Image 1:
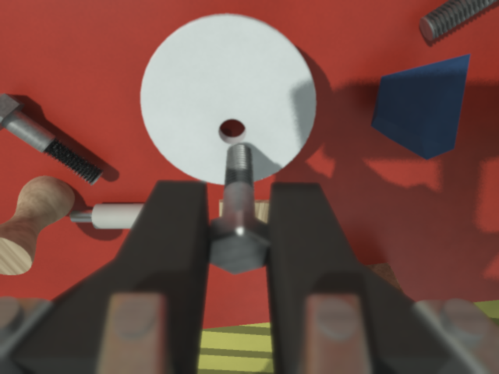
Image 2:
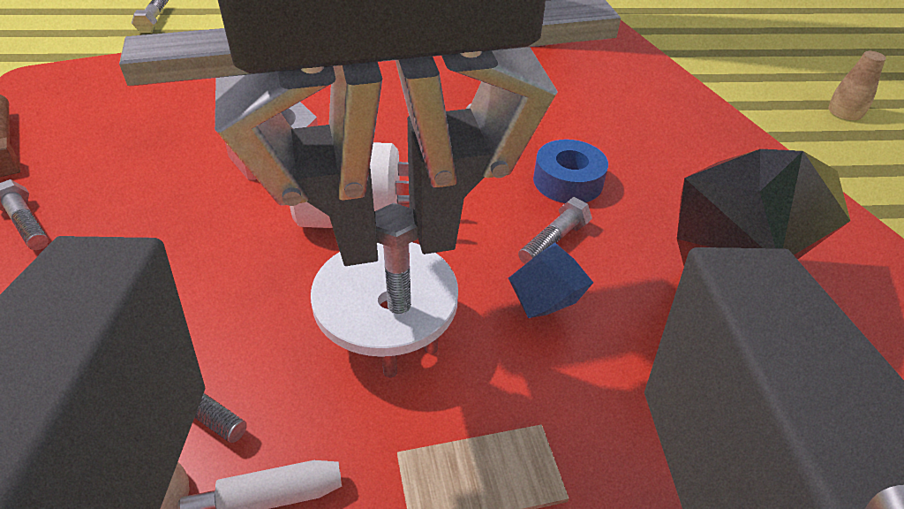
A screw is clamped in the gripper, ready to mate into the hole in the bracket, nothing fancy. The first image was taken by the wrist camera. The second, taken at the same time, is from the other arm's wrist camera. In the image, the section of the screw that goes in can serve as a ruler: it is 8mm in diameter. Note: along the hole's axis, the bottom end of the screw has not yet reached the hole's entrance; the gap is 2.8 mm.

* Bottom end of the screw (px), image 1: (239, 153)
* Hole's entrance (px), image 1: (232, 131)
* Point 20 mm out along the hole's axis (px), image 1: (231, 166)
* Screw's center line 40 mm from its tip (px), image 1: (237, 255)
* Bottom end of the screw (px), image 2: (399, 305)
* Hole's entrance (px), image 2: (390, 299)
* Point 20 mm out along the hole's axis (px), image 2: (387, 258)
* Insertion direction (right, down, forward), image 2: [-0.03, 0.71, 0.70]
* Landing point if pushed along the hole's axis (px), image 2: (399, 311)
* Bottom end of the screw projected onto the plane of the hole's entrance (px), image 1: (239, 148)

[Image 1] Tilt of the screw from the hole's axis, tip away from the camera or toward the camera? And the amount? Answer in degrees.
Toward, 2 degrees

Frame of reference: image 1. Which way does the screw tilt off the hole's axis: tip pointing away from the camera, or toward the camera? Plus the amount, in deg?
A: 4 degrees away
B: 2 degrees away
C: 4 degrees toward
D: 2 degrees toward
D

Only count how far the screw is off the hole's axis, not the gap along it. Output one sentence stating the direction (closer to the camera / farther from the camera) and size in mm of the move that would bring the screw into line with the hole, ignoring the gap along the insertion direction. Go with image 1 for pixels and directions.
Move it 6 mm closer to the camera.

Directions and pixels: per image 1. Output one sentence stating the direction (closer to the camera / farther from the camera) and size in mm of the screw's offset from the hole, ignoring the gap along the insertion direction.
The screw is 6 mm farther from the camera.
